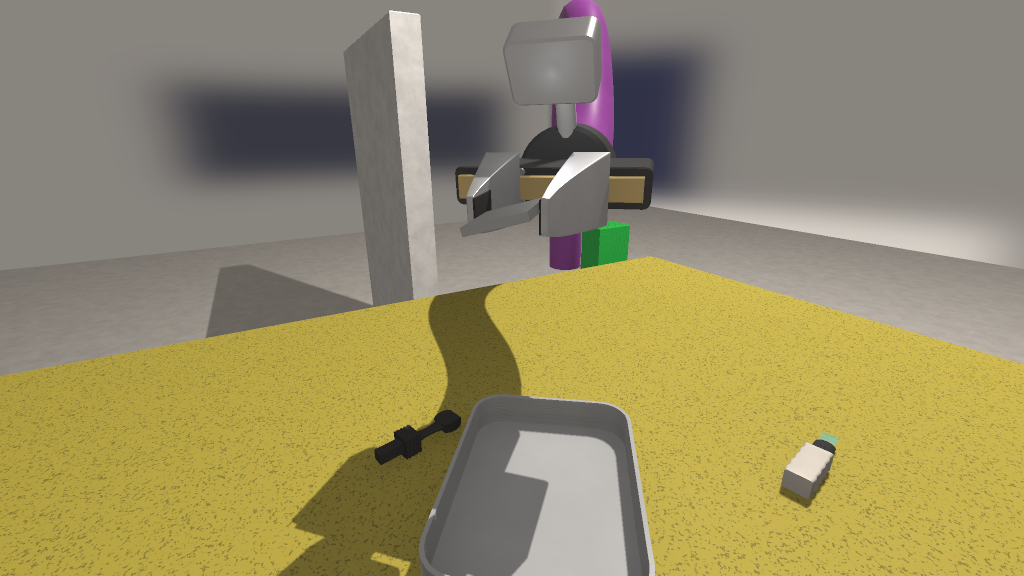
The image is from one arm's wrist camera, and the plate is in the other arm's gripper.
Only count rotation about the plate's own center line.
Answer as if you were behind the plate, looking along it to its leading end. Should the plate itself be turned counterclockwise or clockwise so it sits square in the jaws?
counterclockwise
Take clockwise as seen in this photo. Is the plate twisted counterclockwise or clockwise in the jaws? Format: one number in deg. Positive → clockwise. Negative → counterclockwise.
-14.9
